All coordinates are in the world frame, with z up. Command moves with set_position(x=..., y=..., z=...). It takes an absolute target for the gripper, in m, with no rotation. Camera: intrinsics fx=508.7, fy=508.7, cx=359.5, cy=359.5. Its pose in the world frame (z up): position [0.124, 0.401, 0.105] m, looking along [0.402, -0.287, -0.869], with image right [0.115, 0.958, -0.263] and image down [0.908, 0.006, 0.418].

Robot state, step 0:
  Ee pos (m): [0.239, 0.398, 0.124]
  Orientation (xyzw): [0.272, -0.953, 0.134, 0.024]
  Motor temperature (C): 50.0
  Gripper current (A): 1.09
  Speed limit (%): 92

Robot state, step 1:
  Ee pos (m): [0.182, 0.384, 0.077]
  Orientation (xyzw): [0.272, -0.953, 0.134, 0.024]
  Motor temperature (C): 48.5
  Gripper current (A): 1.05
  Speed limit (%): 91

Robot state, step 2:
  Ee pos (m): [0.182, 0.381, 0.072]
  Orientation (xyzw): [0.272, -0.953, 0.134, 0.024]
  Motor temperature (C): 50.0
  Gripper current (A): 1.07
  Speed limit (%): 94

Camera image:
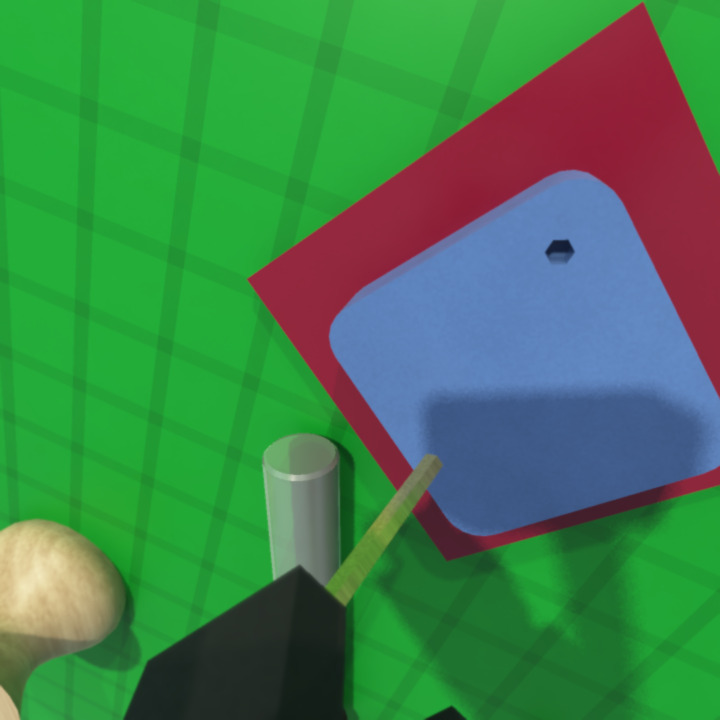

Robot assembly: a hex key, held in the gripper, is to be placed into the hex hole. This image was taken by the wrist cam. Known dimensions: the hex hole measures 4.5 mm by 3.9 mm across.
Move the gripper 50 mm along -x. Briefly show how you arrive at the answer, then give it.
Now at [0.182, 0.381, 0.072]
Move by [-0.050, 0.000, 0.000]
x: 0.182 - 0.050 = 0.132
y: 0.381 + 0.000 = 0.381
z: 0.072 + 0.000 = 0.072
=> set_position(x=0.132, y=0.381, z=0.072)
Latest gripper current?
1.07 A
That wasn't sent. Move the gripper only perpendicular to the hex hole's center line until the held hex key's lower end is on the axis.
set_position(x=0.148, y=0.401, z=0.072)
